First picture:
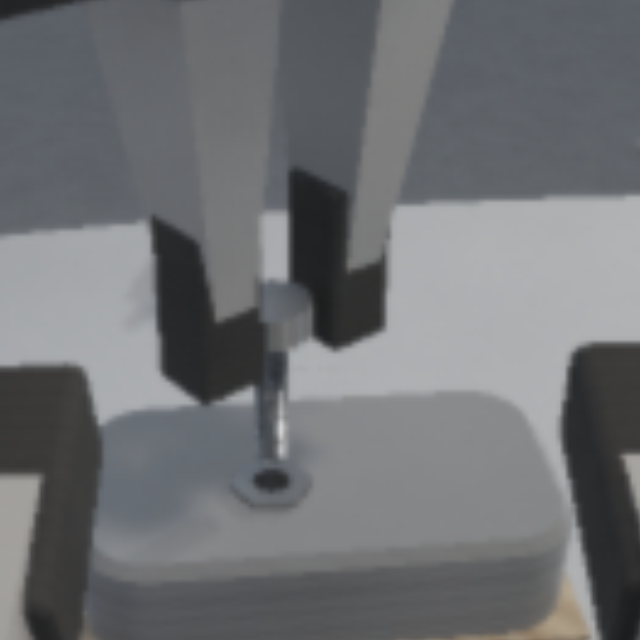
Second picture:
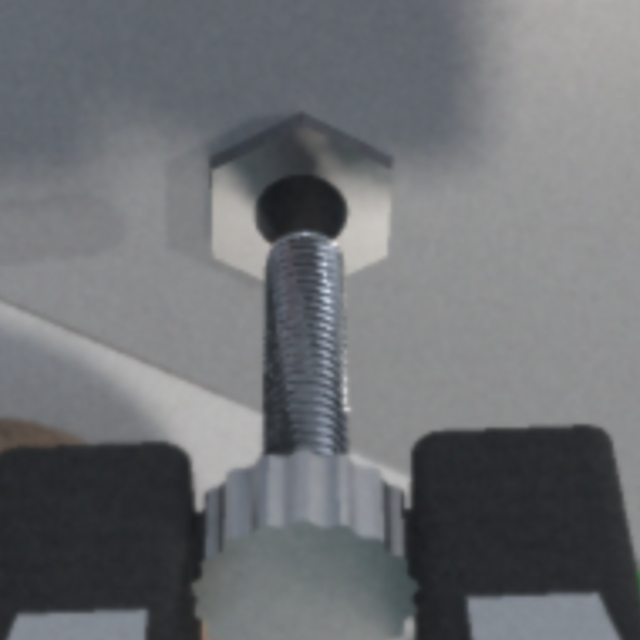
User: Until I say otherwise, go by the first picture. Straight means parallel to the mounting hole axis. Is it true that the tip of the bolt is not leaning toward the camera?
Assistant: Yes
